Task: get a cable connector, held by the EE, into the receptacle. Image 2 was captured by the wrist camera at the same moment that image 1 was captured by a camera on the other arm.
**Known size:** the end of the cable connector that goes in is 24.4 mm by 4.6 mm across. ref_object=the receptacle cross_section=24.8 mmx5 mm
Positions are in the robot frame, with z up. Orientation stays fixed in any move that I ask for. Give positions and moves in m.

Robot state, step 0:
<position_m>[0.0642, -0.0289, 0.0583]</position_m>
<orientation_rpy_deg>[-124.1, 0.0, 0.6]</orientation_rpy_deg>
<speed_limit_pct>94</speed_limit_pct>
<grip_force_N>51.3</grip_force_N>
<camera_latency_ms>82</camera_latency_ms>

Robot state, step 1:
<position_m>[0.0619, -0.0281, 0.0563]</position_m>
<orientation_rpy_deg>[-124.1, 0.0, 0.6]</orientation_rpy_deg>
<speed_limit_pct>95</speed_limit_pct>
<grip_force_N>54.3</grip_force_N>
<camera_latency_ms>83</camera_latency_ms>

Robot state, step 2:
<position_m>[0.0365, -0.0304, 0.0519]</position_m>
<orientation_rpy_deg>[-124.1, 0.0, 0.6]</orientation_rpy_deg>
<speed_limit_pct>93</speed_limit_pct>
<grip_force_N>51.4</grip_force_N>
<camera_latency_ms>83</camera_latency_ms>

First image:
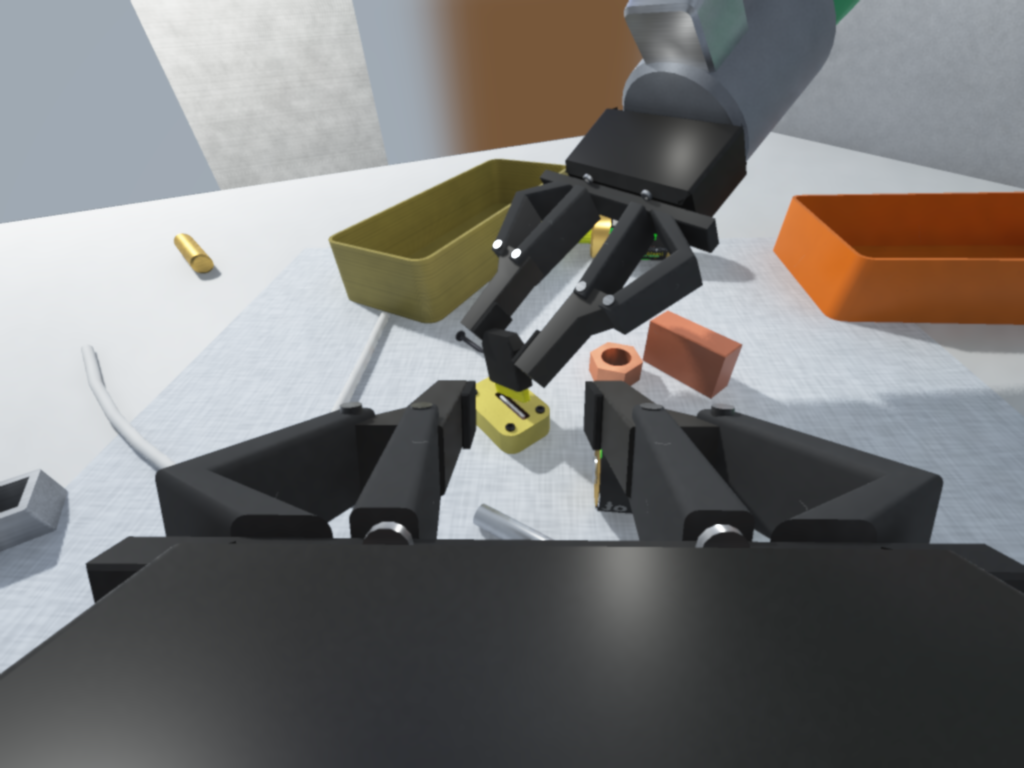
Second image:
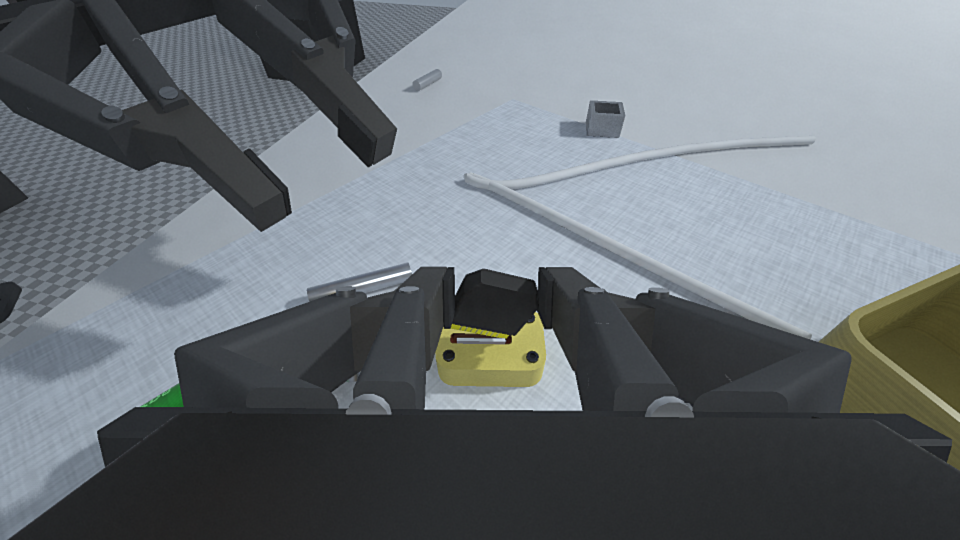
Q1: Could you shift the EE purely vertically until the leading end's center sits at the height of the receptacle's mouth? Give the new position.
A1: [0.0365, -0.0304, 0.0448]
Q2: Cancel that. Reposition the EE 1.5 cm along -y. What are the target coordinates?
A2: [0.0365, -0.0454, 0.0519]
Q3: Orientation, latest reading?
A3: [-124.1, 0.0, 0.6]
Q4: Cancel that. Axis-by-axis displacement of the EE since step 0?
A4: [-0.0277, -0.0015, -0.0064]
